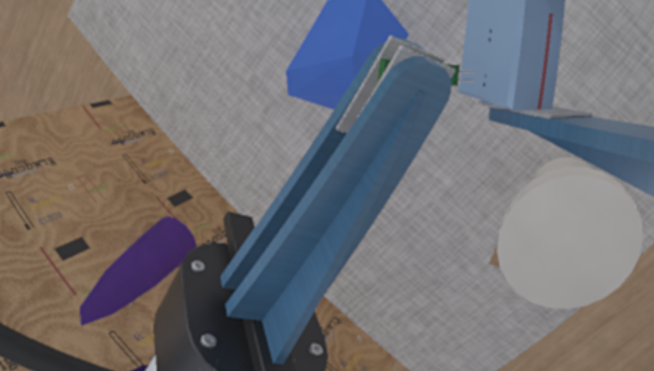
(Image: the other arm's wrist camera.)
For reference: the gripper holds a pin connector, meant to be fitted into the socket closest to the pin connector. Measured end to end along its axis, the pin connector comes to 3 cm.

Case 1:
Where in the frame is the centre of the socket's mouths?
(484, 80)

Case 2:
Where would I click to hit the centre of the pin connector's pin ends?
(473, 76)

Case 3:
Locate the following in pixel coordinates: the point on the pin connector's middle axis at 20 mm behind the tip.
(414, 72)

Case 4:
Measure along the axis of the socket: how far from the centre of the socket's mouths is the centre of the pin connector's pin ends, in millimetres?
4.2 mm

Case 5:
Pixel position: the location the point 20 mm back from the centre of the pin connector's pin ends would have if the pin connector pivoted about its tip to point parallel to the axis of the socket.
(415, 72)

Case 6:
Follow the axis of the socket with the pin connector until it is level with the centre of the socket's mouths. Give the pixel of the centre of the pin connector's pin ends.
(484, 77)

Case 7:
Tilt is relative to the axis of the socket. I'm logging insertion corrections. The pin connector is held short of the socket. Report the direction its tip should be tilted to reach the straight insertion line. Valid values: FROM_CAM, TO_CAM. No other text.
FROM_CAM

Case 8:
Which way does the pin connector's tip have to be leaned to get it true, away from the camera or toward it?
Away

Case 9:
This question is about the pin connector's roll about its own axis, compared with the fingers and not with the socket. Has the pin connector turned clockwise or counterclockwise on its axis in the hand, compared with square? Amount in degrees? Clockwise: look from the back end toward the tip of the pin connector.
Can't tell exactly from this view: somewhere between 17 degrees counterclockwise and 66 degrees counterclockwise. A closer look or another angle would help.

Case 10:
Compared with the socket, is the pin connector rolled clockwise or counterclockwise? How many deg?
Can't tell exactly from this view: probably between 6 degrees clockwise and 43 degrees counterclockwise. I'd look again from closer, or from another side.

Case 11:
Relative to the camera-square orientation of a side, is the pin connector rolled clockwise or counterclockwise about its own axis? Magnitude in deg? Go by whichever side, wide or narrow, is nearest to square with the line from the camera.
Can't tell exactly from this view: somewhere between 19 degrees clockwise and 31 degrees counterclockwise. I'd look again from closer, or from another side.
